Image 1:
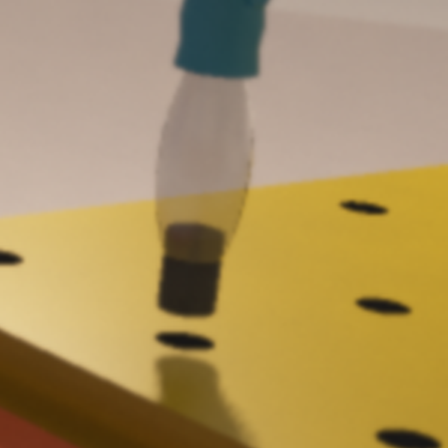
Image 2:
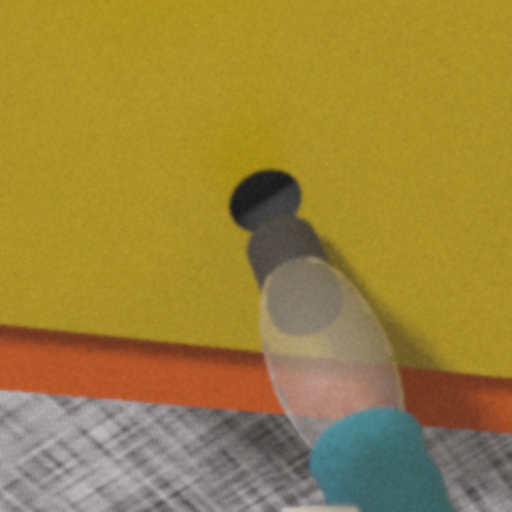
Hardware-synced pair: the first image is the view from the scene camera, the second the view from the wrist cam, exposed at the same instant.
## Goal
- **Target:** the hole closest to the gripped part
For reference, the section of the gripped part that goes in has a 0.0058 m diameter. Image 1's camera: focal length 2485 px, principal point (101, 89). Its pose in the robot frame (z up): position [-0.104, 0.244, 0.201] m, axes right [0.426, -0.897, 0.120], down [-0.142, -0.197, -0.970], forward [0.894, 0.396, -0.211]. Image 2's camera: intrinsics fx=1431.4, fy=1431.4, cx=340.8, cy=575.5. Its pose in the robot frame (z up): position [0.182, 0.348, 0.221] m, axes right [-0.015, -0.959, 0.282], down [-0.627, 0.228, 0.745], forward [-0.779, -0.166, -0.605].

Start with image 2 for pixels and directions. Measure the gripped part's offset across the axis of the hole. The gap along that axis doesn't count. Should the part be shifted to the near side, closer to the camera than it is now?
Yes
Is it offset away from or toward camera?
Away
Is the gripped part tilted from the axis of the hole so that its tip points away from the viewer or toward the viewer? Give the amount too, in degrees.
0°
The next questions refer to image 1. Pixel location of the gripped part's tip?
(185, 309)
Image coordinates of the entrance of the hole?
(184, 341)
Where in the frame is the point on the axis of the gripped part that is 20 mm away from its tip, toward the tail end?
(211, 108)
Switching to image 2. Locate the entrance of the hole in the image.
(265, 201)
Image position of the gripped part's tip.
(281, 244)
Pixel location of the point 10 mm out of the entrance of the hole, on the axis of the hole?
(298, 278)
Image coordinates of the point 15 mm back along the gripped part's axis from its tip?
(332, 368)
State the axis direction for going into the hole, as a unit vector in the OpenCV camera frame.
[-0.28, -0.74, 0.61]
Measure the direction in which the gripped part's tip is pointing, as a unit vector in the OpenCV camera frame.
[-0.27, -0.75, 0.61]
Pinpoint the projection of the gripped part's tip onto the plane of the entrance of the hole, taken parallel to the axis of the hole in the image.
(269, 216)
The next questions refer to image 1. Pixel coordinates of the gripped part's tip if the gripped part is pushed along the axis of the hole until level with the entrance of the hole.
(181, 345)
